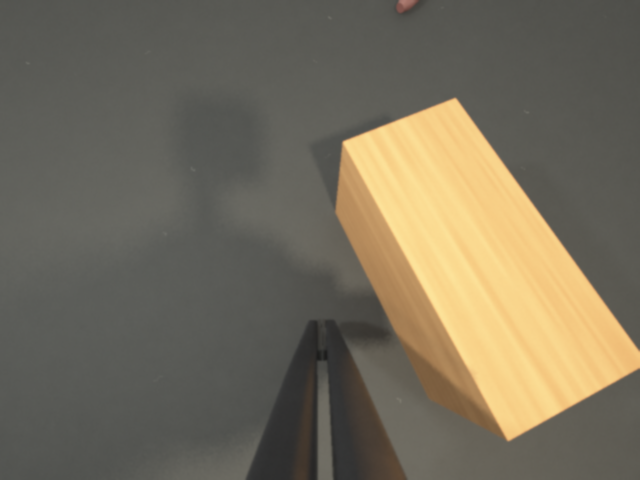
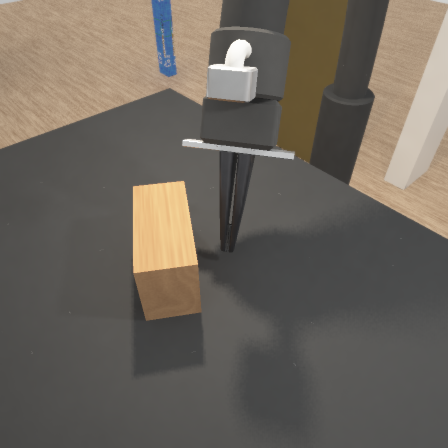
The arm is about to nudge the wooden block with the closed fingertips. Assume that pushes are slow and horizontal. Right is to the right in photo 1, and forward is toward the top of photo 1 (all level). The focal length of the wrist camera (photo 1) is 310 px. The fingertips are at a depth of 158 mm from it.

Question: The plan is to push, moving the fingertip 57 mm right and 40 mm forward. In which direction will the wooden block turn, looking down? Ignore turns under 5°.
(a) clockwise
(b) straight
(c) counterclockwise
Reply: a
